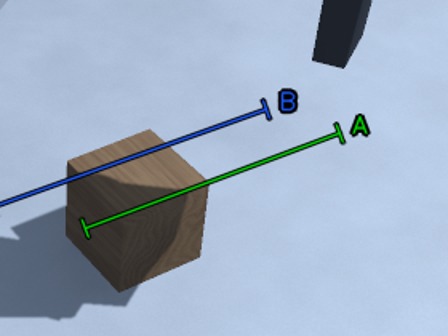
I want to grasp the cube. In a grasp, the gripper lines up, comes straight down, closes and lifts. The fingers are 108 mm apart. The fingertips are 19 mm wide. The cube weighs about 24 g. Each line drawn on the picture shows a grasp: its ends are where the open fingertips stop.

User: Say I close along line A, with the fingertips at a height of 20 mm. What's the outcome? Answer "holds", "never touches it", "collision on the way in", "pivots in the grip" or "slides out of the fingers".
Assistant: holds
